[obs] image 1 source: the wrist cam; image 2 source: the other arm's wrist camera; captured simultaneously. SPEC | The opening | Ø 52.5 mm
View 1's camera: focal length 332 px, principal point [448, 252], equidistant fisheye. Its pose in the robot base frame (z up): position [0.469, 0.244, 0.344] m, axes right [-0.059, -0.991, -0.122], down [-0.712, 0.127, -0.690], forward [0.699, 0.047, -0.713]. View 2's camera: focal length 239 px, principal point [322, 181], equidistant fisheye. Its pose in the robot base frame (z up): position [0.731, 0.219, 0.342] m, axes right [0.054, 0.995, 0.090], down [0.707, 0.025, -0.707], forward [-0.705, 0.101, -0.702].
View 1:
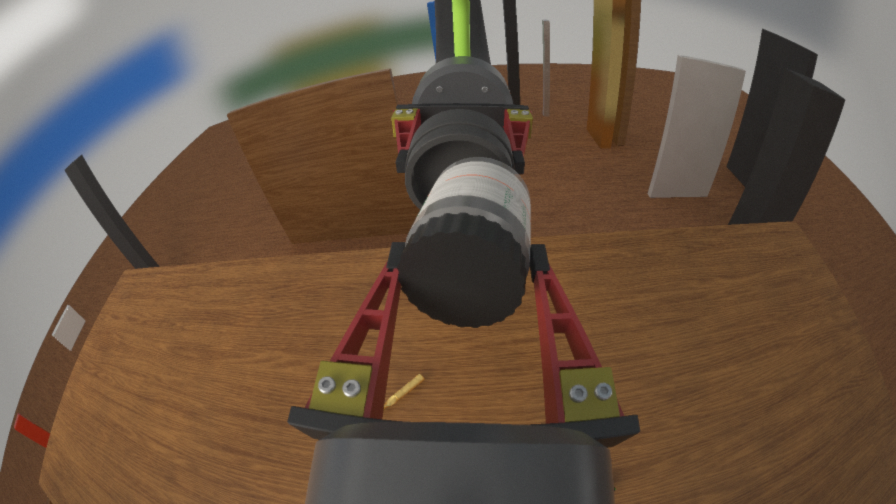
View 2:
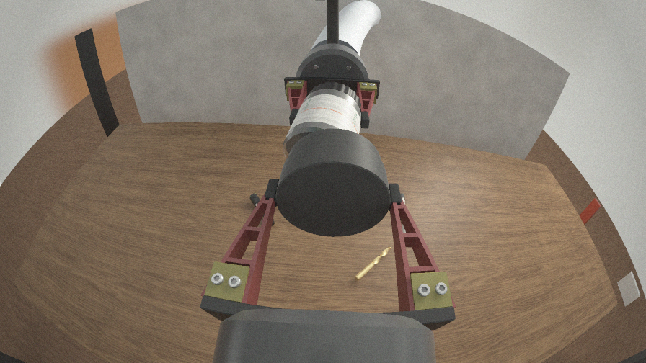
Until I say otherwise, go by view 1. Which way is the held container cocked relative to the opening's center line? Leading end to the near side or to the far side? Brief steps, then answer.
Leading end at [481, 200]
50 mm back along its center line: [465, 262]
If it were straight, that would be at [483, 275]
The difference has a component of 10.9 px to the near side
At about 1.64 px/mm, that's 10.9 / 1.64 = 6.6 mm
Its back end leans asin(6.6 / 50) = 8° that way, so its leading end points to the far side
Answer: Far side
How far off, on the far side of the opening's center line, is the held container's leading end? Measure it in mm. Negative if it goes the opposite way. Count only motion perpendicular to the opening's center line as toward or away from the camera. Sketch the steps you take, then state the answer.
View 1: leading end at [481, 200], opening at [459, 183]
View 2: leading end at [317, 158], opening at [334, 168]
Let g be the gap along the axis, d the offset away from view 1's camera, and s the offset to the right in view 1
s ≈ 11.8 mm
In view 1 it looks 8.4 mm out along the axis: 0.56 g + 0.83 d - 0.05 s = 8.4
In view 2 it looks 6.5 mm out along the axis: 0.67 g - 0.75 d + 0.01 s = 6.5
Solving: g = 12.3 mm, d = 2.5 mm
Answer: 2.5
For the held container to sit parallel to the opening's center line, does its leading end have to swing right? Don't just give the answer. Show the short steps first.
Leading end at [481, 200]
50 mm back along its center line: [465, 262]
If it were straight, that would be at [483, 275]
The difference has a component of 18.6 px left
At about 2.49 px/mm, that's 18.6 / 2.49 = 7.5 mm
Its back end leans asin(7.5 / 50) = 9° that way, so its leading end points right
Answer: No
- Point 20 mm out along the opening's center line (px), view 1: [458, 206]
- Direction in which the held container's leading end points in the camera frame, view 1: [0.21, -0.61, 0.77]
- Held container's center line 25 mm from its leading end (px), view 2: [324, 134]
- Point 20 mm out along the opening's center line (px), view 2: [334, 149]
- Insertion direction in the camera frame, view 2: [-0.06, 0.70, -0.71]
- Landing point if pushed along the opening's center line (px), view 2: [315, 170]
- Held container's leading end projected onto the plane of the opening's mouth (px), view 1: [480, 187]
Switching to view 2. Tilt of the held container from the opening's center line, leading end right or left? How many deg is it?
8° left
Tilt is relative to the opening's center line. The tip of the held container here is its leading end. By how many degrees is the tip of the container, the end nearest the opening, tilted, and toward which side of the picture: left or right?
8° to the left
